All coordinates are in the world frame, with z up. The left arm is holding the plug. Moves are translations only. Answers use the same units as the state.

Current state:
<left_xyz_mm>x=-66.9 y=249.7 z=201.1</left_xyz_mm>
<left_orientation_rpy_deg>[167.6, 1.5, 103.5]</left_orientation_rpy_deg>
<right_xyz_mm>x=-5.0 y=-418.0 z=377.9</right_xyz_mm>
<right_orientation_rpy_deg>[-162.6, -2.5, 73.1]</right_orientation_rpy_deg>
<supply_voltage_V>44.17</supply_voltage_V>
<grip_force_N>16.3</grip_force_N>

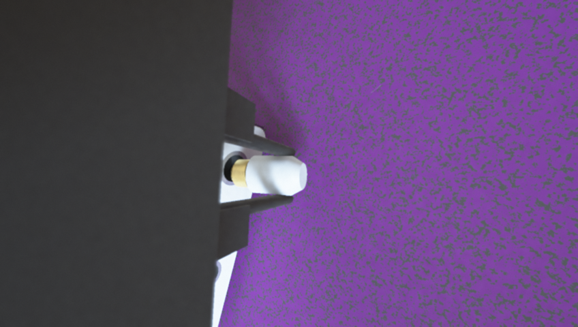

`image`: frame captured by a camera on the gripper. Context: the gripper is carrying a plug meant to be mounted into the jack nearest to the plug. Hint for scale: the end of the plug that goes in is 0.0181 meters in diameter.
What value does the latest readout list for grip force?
16.3 N
